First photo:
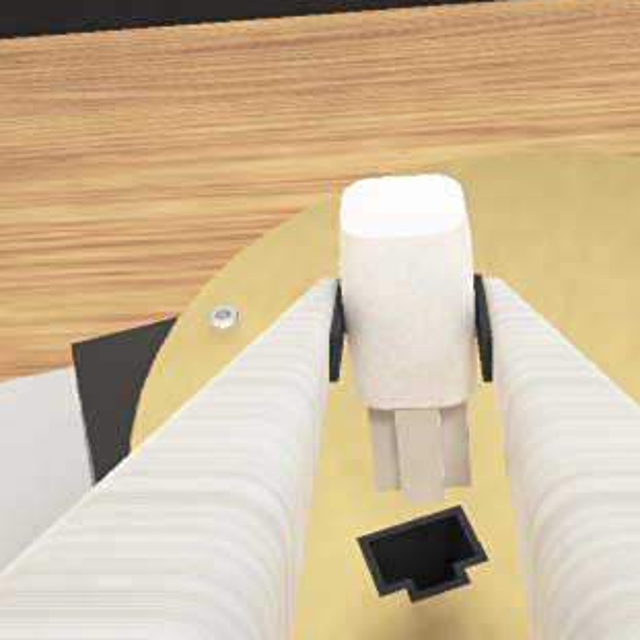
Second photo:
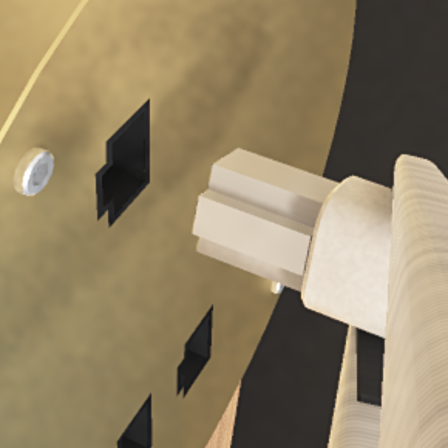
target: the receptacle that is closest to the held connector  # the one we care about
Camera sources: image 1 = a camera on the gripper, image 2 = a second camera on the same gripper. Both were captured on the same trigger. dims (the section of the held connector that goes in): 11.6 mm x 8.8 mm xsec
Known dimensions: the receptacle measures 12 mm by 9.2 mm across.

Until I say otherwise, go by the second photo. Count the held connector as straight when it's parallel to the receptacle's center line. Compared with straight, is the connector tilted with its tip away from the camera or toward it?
It's tilted with its tip away from the camera.

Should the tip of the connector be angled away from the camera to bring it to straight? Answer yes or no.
no

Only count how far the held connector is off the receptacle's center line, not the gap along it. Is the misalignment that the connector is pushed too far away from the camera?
Yes

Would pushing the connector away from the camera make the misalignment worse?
Yes

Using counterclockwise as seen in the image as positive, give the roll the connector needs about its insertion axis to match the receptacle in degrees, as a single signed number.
20
